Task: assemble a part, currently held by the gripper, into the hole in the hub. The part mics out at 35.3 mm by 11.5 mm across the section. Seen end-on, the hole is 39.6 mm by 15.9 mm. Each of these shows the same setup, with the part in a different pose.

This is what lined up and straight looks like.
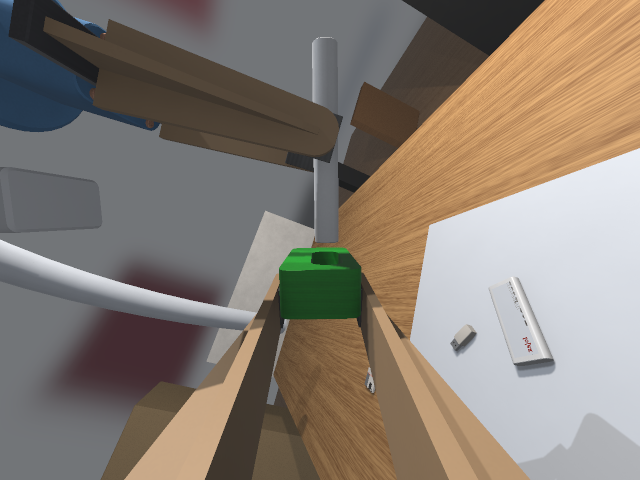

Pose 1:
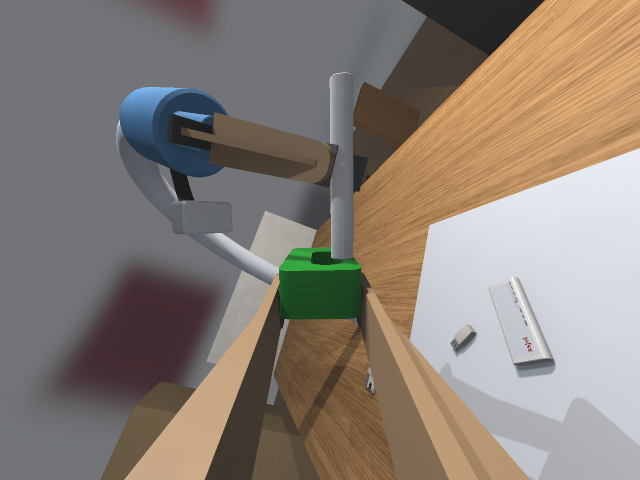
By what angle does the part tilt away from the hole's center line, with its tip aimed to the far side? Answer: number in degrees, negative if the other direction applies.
0
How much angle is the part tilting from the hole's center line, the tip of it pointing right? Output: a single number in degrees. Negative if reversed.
0
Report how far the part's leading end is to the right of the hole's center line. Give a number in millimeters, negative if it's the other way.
10
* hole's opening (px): [325, 257]
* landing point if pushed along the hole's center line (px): [343, 254]
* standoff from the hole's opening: 0 mm
